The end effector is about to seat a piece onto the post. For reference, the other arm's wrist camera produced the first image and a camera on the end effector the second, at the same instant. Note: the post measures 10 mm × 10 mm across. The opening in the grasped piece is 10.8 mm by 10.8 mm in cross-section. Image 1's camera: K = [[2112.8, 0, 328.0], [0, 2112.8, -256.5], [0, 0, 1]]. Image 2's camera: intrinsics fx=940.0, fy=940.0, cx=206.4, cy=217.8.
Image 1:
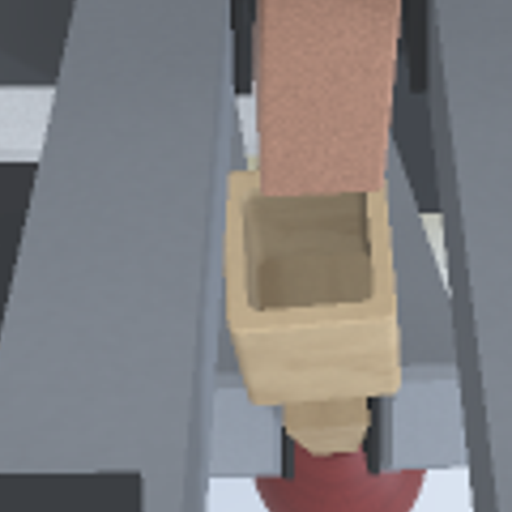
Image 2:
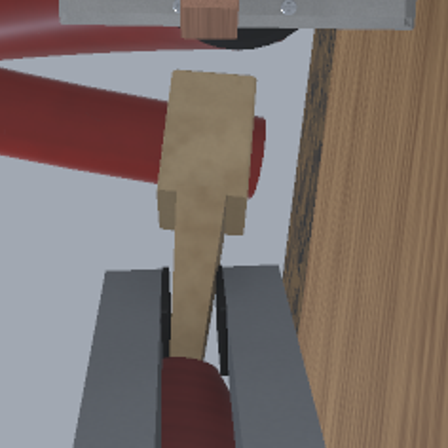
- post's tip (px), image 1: [318, 138]
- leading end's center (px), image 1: [306, 244]
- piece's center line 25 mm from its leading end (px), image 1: [320, 330]
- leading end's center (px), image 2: [213, 95]
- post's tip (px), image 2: [209, 23]
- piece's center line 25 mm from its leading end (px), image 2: [200, 224]
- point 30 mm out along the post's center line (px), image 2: [206, 183]
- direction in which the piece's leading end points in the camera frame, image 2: [0.09, -0.89, 0.44]
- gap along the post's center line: 12.0 mm
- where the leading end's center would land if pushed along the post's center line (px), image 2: [214, 34]
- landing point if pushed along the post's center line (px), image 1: [309, 179]
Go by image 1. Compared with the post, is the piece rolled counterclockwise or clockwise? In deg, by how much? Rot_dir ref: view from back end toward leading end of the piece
0°
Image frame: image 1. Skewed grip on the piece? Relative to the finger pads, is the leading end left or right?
left
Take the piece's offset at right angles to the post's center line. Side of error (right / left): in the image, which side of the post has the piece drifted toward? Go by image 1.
Left
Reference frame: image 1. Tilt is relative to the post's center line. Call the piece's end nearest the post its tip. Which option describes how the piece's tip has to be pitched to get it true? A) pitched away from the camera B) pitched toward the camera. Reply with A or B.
A
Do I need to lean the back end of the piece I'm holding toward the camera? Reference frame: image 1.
Yes.
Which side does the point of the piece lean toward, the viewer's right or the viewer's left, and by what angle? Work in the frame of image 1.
The viewer's left, 4°
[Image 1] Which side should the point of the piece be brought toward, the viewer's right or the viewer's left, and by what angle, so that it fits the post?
The viewer's right, 4°
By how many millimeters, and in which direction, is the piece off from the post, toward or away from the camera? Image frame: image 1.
3.7 mm toward the camera
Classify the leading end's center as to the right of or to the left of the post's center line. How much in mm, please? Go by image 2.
right, 1.0 mm
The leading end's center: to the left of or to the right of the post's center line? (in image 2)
right
